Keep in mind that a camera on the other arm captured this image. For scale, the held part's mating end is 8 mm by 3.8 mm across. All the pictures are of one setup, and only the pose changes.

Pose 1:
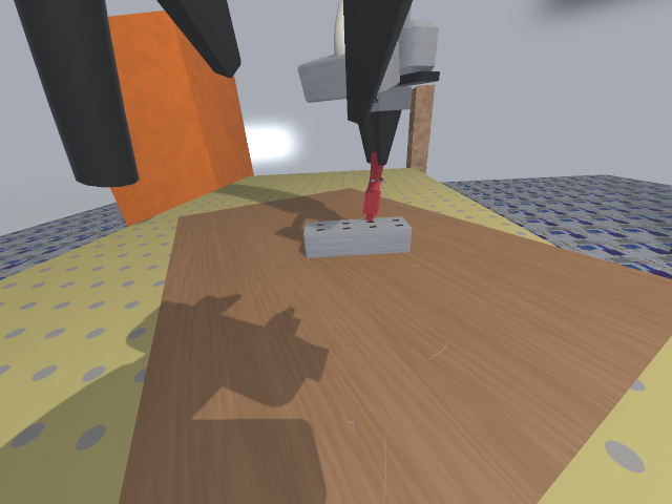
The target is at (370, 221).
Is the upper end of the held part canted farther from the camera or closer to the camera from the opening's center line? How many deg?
farther, 9 degrees
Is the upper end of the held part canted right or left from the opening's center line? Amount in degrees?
right, 8 degrees
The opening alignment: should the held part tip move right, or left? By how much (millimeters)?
right, 1.7 mm
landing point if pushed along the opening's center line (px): (369, 221)

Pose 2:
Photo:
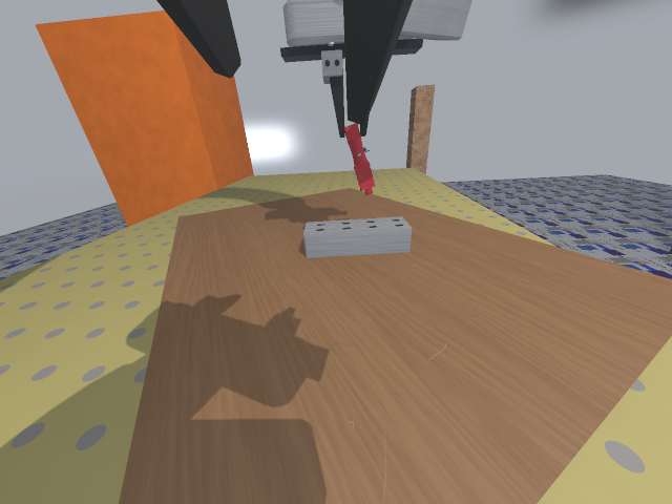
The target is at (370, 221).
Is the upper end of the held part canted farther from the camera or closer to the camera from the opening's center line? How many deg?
closer, 2 degrees
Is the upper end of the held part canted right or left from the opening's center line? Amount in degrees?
left, 16 degrees
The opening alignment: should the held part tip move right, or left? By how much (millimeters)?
right, 1.3 mm
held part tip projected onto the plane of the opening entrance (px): (369, 219)

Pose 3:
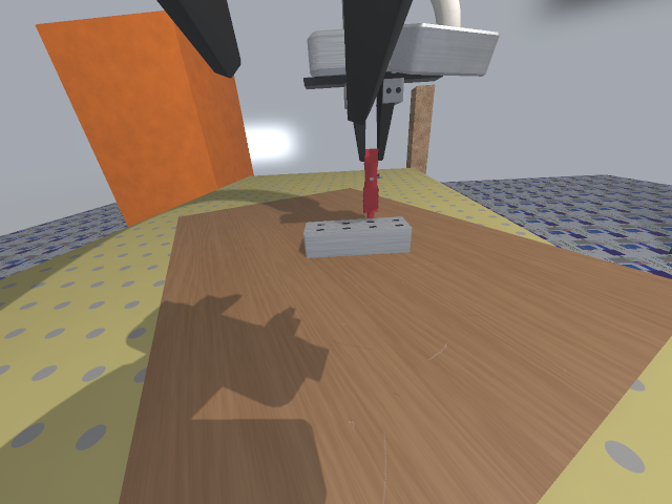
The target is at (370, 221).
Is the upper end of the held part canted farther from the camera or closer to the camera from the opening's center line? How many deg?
0 degrees
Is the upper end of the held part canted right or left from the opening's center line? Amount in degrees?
0 degrees
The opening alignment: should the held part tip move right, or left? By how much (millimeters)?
0.0 mm
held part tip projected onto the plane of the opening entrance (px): (370, 221)

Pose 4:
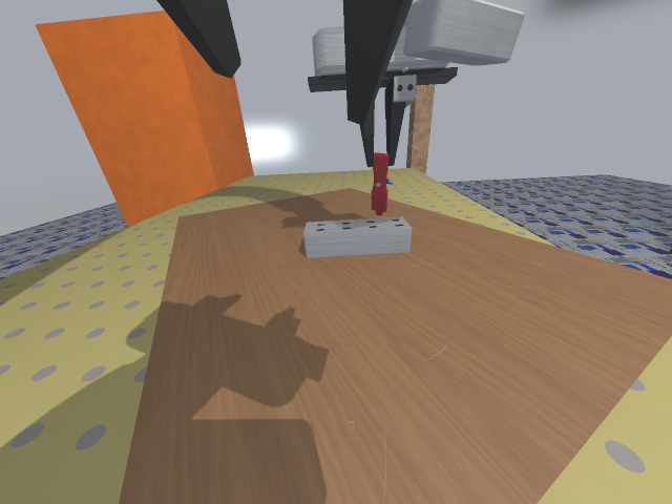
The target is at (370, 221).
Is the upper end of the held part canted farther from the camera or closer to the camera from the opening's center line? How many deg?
closer, 26 degrees
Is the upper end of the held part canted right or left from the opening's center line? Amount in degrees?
0 degrees
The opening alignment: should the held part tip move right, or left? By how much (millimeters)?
left, 9.0 mm
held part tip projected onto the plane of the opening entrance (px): (378, 221)

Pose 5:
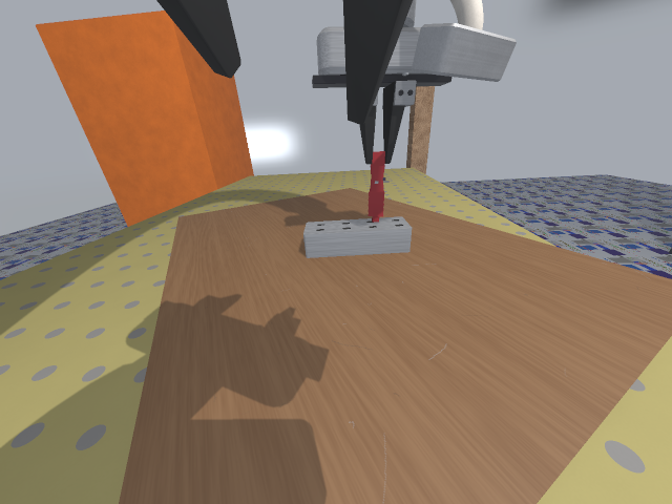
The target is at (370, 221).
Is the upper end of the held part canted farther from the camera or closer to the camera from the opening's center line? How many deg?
0 degrees
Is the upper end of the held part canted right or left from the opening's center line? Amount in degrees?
right, 1 degree
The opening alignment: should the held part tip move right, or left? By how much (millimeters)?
left, 5.3 mm
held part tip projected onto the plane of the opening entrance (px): (375, 223)

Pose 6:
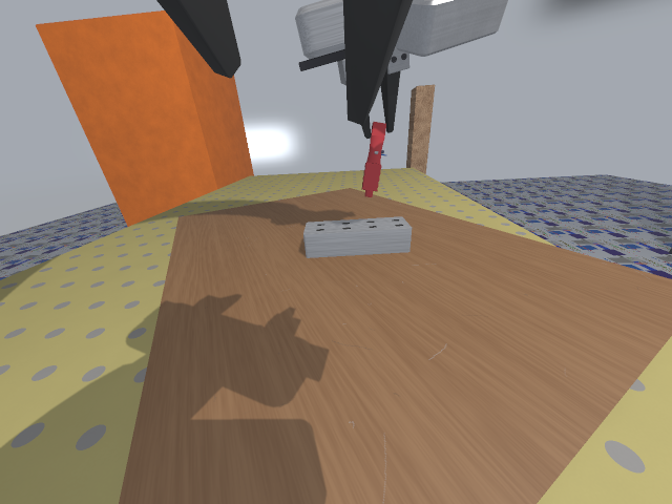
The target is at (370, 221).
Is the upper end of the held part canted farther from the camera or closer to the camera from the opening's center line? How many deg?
farther, 15 degrees
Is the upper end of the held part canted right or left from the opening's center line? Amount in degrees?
right, 9 degrees
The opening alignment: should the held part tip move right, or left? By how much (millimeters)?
right, 2.5 mm
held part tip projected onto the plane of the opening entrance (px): (368, 224)

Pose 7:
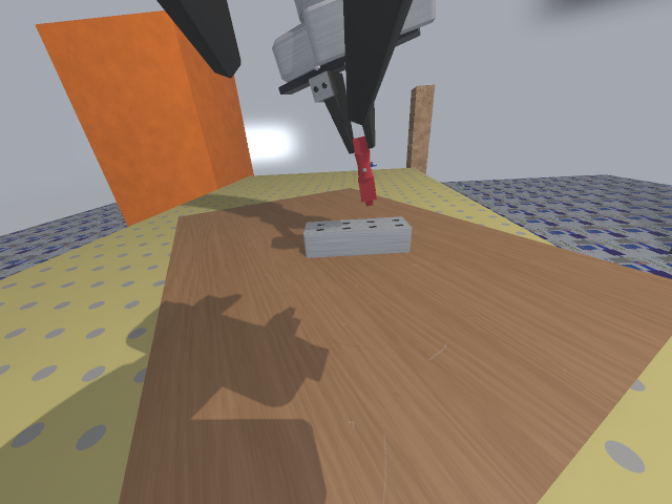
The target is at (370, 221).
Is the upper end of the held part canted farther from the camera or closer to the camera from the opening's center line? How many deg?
closer, 17 degrees
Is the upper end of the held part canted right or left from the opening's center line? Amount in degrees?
left, 7 degrees
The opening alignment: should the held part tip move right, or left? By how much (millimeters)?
right, 1.0 mm
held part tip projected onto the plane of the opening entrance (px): (369, 221)

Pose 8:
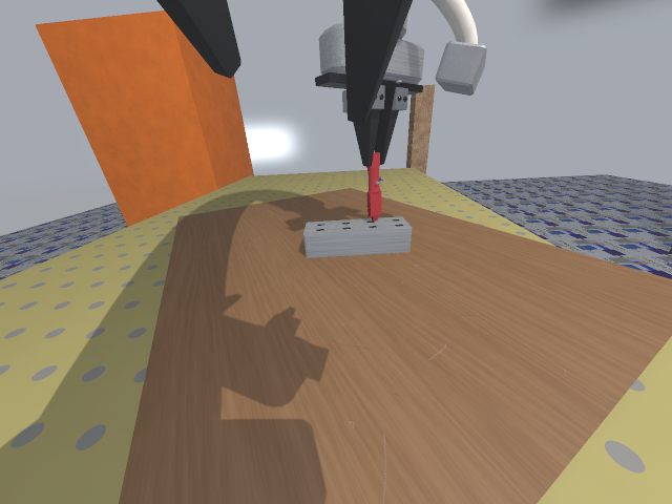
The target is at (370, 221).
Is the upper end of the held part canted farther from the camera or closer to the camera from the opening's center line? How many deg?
closer, 3 degrees
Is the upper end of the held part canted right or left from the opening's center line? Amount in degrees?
left, 2 degrees
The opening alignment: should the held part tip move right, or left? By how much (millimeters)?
left, 4.9 mm
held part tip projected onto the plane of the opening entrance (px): (375, 220)
